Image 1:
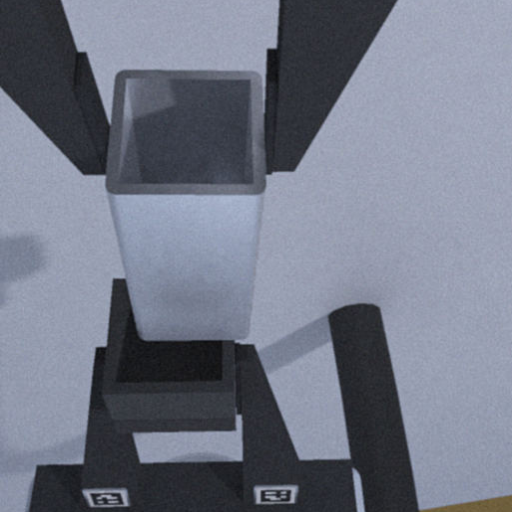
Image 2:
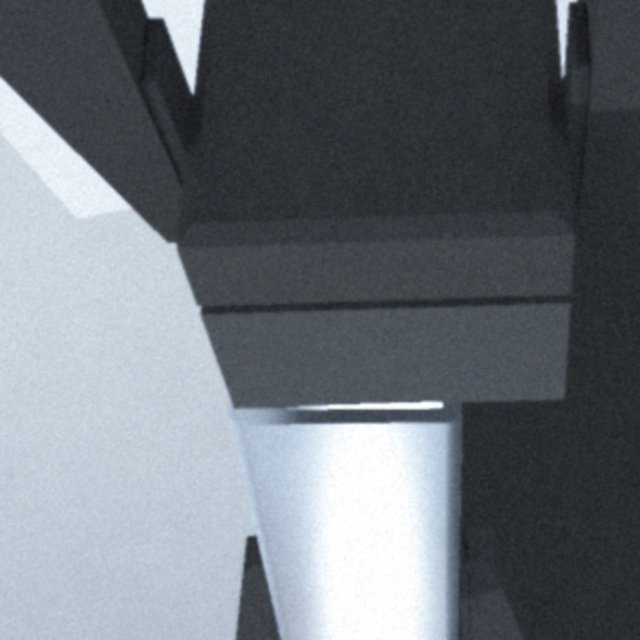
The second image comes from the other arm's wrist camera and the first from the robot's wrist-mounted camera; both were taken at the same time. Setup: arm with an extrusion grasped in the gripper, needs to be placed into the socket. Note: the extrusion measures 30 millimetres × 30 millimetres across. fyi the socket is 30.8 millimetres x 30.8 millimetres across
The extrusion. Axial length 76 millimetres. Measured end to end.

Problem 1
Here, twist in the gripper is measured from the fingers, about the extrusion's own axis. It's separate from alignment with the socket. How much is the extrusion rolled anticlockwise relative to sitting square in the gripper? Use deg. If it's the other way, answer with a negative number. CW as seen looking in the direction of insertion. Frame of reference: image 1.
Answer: 0

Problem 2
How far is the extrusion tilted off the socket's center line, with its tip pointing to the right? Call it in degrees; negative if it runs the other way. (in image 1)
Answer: -2

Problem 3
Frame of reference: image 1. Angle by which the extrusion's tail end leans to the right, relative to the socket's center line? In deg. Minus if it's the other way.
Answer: 2

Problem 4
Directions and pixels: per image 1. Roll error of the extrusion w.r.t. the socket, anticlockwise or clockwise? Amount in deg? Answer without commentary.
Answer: 0 deg

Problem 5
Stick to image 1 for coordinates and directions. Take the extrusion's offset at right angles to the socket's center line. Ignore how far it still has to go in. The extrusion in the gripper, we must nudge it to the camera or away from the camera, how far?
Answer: To the camera, 2.0 mm.

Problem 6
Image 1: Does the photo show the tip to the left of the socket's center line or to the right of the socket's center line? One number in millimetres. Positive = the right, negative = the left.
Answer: 8.7

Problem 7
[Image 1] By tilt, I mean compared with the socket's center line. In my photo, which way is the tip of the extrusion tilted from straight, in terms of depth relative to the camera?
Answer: Away from the camera

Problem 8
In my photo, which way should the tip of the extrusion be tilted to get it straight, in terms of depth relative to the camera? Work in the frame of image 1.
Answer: Toward the camera
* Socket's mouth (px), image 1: (170, 332)
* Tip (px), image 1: (194, 288)
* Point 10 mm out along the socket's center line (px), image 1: (167, 317)
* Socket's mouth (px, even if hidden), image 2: (399, 265)
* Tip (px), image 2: (348, 327)
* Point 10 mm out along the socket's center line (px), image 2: (405, 308)
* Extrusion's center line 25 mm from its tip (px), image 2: (357, 424)
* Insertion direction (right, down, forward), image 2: [-0.04, -0.55, -0.83]
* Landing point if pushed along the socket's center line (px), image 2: (332, 243)
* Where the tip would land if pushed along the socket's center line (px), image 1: (198, 321)

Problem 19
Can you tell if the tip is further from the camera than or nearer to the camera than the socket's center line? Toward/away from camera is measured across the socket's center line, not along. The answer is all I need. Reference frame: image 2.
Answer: Further

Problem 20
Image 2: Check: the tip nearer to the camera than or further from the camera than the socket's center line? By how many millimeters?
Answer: 4.7 mm further
